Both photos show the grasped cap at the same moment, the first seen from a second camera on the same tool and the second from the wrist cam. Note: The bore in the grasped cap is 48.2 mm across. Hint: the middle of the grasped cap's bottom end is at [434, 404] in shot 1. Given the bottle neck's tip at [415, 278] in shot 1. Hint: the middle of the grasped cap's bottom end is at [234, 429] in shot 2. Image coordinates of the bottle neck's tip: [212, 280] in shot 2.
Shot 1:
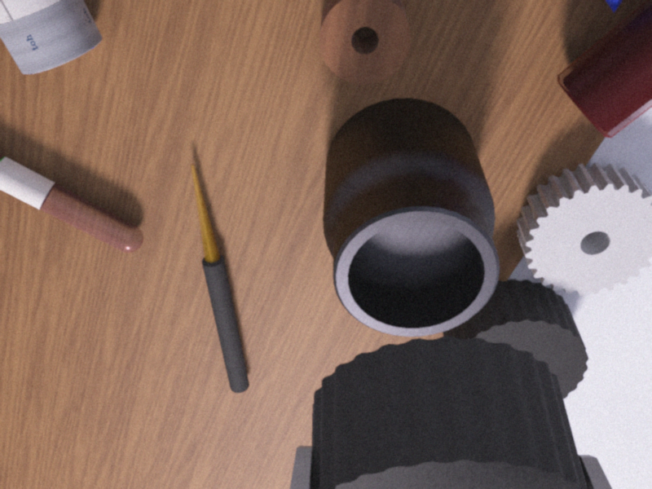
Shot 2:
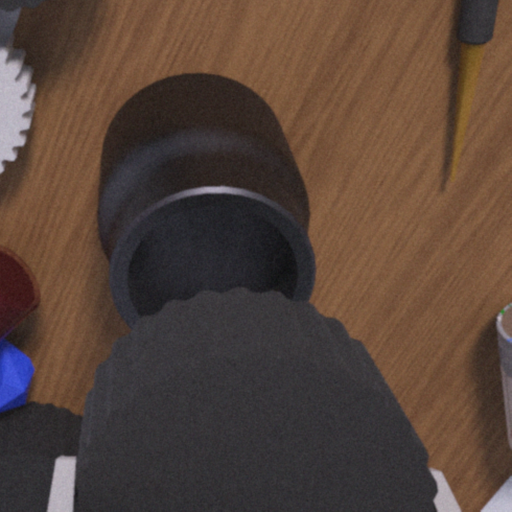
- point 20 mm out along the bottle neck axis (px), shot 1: [422, 327]
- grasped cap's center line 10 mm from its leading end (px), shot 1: [439, 448]
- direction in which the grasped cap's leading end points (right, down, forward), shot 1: [0.01, -0.74, 0.67]
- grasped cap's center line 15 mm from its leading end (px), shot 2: [245, 480]
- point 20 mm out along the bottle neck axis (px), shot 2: [220, 335]
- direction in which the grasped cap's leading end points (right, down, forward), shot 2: [0.06, -0.27, 0.96]
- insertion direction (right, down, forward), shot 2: [0.04, -0.47, 0.88]
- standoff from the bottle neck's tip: 4.6 cm
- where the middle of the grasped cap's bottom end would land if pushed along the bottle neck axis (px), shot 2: [211, 284]
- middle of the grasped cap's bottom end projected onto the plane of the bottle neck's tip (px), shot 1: [415, 275]
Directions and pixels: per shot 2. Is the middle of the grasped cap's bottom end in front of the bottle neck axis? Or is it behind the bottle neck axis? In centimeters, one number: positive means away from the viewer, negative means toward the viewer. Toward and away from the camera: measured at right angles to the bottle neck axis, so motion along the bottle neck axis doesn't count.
0.1
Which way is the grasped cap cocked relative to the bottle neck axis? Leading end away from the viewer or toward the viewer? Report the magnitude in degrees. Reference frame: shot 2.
12° away
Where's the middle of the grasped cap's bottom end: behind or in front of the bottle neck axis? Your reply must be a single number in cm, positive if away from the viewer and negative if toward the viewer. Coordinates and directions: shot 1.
-0.1
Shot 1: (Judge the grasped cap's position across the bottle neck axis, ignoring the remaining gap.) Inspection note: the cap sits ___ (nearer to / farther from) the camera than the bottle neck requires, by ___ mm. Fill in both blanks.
Nearer to, 1 mm
